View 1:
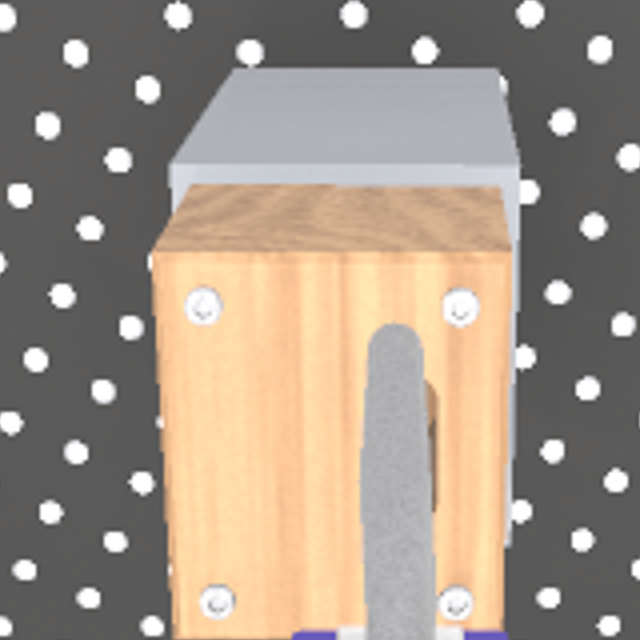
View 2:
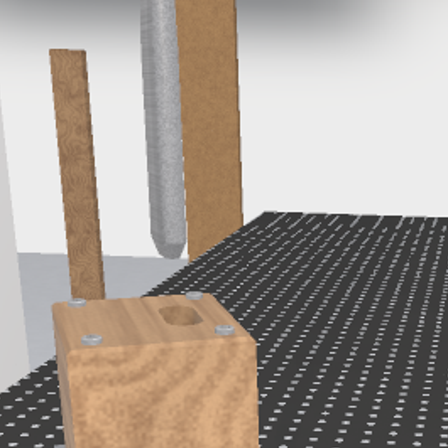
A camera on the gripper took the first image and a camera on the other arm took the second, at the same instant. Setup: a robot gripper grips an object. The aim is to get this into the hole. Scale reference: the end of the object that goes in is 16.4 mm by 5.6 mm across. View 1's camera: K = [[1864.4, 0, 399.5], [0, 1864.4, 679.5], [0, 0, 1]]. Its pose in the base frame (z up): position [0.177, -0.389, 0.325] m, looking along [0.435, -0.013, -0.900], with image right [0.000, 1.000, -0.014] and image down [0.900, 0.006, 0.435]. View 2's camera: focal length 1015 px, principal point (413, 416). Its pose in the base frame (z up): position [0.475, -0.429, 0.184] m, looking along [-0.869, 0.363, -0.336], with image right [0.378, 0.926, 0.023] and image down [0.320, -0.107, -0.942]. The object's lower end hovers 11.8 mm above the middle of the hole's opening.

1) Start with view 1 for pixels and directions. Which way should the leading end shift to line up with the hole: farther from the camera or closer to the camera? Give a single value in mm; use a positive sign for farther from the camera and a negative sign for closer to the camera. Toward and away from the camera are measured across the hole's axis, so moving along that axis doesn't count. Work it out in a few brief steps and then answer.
View 1: leading end at (399, 392), hole at (401, 453)
View 2: leading end at (169, 255), hole at (180, 315)
Let g be the gap along the axis, d the offset away from view 1's camera, and s the offset to the right in view 1
s ≈ -0.5 mm
In view 1 it looks -6.2 mm out along the axis: 0.32 g + 0.95 d = -6.2
In view 2 it looks 14.0 mm out along the axis: 0.97 g - 0.24 d + 0.03 s = 14.0
Solving: g = 11.8 mm, d = -10.5 mm
Final answer: 10.5
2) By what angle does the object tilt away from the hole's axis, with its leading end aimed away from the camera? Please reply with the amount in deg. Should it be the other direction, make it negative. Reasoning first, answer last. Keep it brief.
If it were straight, the object would be seen about 17° from end-on
It's seen about 15° from end-on
Its rear end leans 17 - 15 = 2° closer to the camera, so its leading end points farther from the camera
Final answer: 2
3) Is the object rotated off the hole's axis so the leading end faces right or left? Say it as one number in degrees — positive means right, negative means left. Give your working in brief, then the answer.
Leading end at (399, 392)
50 mm back along its center line: (398, 560)
If it were straight, that would be at (389, 580)
The difference has a component of 7.9 px right
At about 12.68 px/mm, that's 7.9 / 12.68 = 0.6 mm
Its rear end leans asin(0.6 / 50) = 1° that way, so its leading end points left
Final answer: -1
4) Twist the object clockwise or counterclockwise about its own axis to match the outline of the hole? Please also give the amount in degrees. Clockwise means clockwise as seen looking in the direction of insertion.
clockwise, 4 degrees
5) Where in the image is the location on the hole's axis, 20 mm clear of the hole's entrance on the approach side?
(398, 517)
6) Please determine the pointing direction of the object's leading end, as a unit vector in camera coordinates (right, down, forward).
[0.00, -0.40, 0.91]
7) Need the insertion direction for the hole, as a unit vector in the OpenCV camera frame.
[0.01, -0.44, 0.90]
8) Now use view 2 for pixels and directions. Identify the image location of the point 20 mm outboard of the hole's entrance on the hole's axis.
(175, 228)
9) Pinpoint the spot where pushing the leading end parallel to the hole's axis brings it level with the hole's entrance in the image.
(172, 305)
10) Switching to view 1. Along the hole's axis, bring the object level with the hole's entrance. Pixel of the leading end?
(400, 360)
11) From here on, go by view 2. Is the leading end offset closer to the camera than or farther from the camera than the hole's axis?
farther
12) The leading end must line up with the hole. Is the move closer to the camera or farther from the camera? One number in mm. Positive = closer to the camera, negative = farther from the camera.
10.5
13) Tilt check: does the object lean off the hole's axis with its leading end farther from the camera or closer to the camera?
closer
